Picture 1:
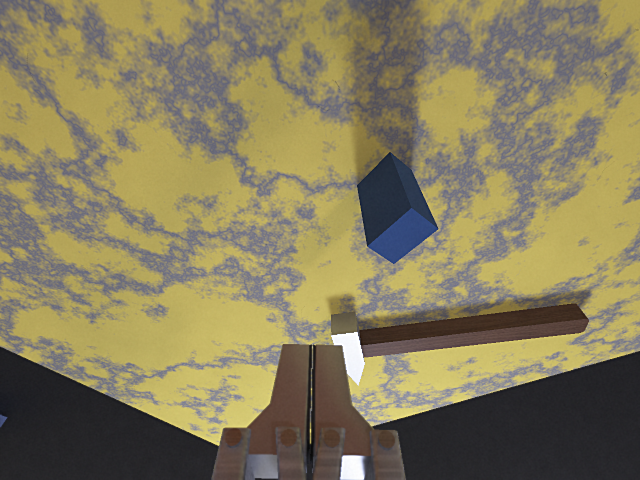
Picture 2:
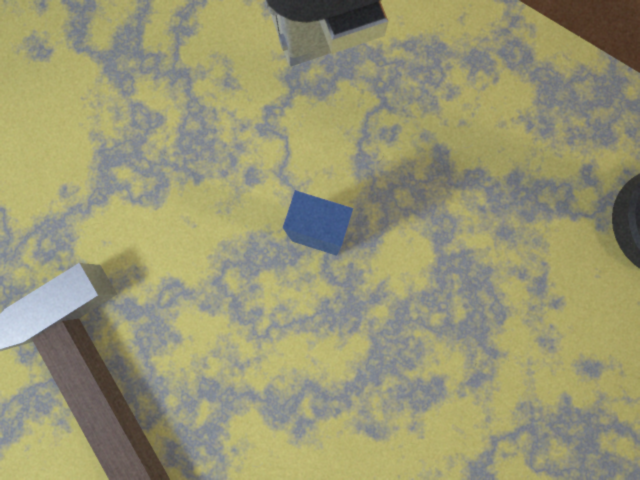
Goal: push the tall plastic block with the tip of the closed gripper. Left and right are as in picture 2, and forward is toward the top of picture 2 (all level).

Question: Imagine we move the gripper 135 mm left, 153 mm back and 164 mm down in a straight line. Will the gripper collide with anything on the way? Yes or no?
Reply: No
